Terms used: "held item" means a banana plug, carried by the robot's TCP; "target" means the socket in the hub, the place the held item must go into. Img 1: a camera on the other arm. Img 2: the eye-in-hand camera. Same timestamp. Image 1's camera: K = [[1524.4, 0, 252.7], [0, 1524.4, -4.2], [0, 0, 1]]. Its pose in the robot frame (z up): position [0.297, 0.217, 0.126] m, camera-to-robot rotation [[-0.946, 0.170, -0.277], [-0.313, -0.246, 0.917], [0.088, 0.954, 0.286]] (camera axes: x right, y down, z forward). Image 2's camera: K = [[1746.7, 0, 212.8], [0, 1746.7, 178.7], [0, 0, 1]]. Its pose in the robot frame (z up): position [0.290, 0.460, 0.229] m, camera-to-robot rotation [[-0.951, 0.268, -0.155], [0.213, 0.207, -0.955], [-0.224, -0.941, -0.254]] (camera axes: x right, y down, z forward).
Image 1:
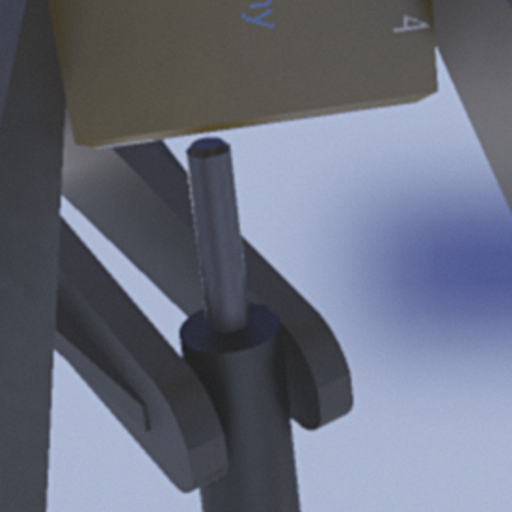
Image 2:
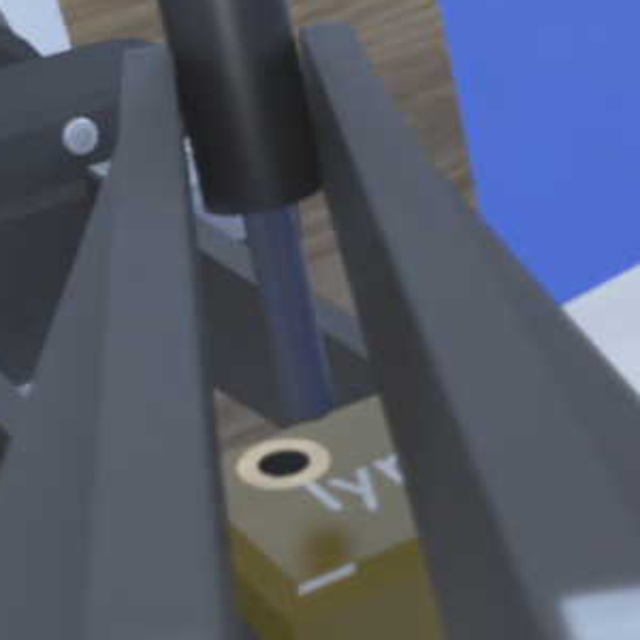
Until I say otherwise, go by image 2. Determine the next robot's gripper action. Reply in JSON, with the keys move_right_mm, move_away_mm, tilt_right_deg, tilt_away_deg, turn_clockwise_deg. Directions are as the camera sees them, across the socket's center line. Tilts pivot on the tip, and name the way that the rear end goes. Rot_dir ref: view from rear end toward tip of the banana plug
{"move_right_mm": -2.7, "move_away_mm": 2.6, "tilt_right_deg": 5, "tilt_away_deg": -7, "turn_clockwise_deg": 0}
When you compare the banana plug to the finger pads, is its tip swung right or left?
right
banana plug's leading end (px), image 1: (207, 142)
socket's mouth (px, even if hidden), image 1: (187, 108)
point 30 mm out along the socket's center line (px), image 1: (230, 392)
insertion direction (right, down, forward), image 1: [-0.11, -0.90, -0.42]
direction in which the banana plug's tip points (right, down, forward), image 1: [-0.10, -0.95, -0.28]
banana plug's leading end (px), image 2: (312, 414)
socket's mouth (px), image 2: (283, 463)
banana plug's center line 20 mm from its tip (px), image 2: (258, 170)
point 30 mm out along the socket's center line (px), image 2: (237, 112)
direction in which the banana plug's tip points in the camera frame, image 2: [0.21, 0.95, 0.25]
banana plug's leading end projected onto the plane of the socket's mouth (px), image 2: (319, 476)
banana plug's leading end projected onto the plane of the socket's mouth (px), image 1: (199, 86)
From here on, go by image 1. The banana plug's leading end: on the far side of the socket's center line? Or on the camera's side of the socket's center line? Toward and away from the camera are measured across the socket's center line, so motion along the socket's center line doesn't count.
far side
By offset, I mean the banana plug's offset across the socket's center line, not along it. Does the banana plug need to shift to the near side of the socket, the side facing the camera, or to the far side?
near
